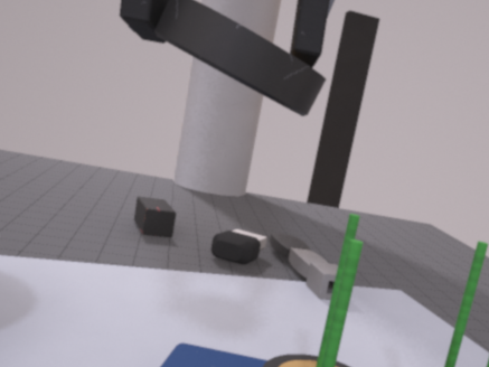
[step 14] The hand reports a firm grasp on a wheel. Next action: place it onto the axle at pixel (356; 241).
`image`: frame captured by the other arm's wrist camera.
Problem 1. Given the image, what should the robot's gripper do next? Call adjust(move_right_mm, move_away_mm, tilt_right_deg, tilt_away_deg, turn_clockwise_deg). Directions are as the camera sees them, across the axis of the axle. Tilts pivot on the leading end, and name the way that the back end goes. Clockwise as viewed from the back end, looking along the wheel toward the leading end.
adjust(34.4, 2.1, -17, 0, 0)
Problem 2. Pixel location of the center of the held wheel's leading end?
[232, 77]
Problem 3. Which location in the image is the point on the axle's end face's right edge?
[363, 242]
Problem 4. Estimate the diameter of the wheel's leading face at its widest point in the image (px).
174
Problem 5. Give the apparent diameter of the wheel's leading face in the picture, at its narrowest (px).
2
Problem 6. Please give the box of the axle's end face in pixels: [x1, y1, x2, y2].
[349, 239, 363, 243]
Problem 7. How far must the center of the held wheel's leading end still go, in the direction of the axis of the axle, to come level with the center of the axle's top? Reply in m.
0.0303 m
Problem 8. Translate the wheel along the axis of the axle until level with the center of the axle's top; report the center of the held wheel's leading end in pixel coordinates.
[209, 213]
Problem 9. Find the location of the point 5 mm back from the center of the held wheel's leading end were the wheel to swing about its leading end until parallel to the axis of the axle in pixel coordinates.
[236, 54]
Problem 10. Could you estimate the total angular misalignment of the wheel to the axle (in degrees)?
17
